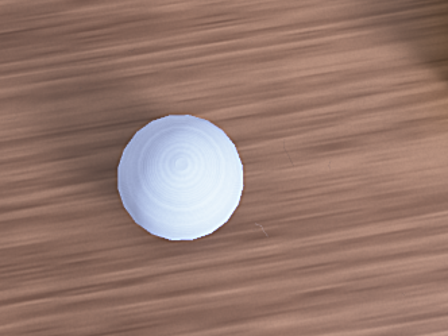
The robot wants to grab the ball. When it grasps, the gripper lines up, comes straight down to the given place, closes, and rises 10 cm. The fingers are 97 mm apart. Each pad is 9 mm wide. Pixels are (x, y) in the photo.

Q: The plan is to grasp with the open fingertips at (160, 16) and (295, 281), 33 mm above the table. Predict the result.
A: It slips out as the fingers close.
